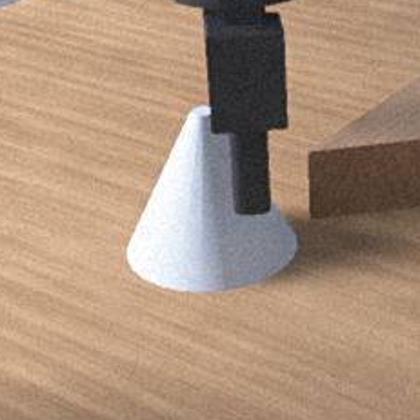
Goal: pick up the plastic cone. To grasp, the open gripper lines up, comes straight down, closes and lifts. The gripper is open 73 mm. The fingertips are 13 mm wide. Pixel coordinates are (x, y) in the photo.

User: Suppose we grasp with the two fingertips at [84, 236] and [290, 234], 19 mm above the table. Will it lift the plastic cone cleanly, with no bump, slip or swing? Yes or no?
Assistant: No
